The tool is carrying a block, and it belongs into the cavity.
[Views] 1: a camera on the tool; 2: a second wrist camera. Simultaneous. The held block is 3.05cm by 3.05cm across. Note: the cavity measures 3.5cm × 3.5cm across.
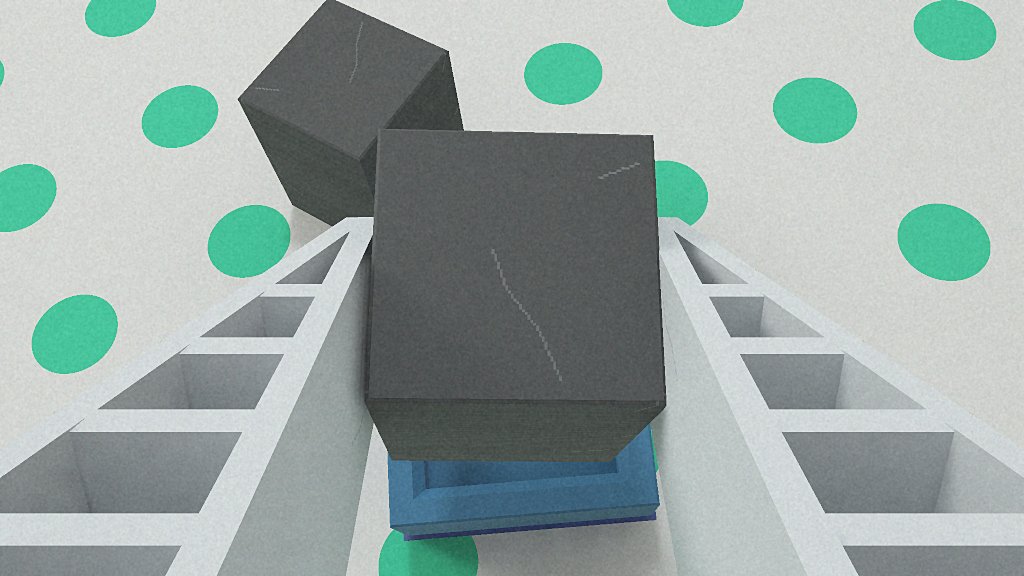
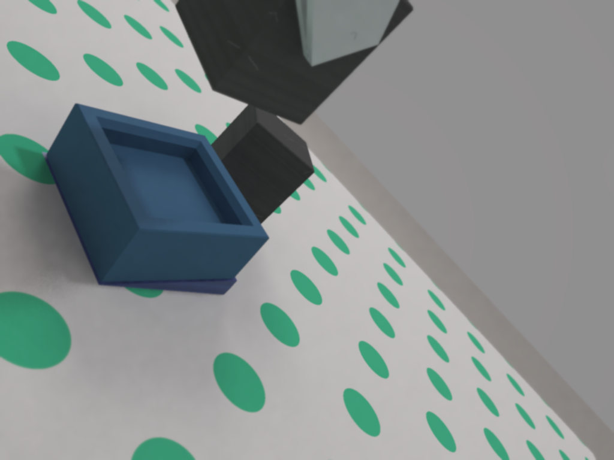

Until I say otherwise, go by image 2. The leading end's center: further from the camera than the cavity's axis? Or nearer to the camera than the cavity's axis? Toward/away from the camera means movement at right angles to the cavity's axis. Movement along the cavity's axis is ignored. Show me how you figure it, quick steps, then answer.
Image 2: leading end at (239, 68), cavity at (178, 173)
Image 1: leading end at (501, 356), cavity at (513, 383)
Let g be the gap along the axis, d the offset away from image 2's camera, and s the offset to the right in image 2
s ≈ -3.1 mm
In image 2 it looks 31.4 mm out along the axis: 0.87 g + 0.49 d + 0.01 s = 31.4
In image 1 it looks 4.3 mm out along the axis: 0.23 g + 0.8 d + 0.56 s = 4.3
Solving: g = 38.0 mm, d = -3.4 mm
Answer: nearer
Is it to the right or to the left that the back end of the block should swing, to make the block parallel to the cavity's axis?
left
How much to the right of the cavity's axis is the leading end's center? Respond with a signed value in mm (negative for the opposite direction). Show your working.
Leading end at (239, 68), cavity at (178, 173)
Gap along the axis ≈ 37.7 mm
Pushed straight in, it lands at (166, 171)
Its miss has a component of 10.9 px to the left
Scale that way ≈ 3.54 px/mm
Offset = 10.9 / 3.54 = 3.1 mm
Answer: -3.1
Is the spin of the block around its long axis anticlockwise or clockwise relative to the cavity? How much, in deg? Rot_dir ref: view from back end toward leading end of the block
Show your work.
Across its leading end, its midline runs from (193, 47) to (278, 86)
Matched to the cavity, that would run from (194, 50) to (276, 83)
So it's rolled about 4° clockwise
Answer: clockwise, 4°
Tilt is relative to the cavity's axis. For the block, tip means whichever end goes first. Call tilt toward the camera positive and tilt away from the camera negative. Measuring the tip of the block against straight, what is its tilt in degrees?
-5°
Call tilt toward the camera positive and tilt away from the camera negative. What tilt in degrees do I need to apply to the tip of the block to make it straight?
+5°
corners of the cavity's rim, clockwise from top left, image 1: (415, 301), (598, 285), (619, 471), (423, 487)
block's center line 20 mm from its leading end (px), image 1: (508, 316)
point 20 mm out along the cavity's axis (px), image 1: (506, 356)
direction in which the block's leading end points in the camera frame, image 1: [-0.05, 0.32, 0.95]
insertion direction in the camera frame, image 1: [0.06, 0.32, 0.95]
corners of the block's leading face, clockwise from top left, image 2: (175, 8), (259, 51), (298, 124), (212, 90)
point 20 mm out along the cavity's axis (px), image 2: (214, 122)
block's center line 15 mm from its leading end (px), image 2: (275, 24)
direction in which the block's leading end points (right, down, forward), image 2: [-0.66, 0.58, 0.48]
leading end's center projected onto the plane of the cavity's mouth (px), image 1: (516, 407)
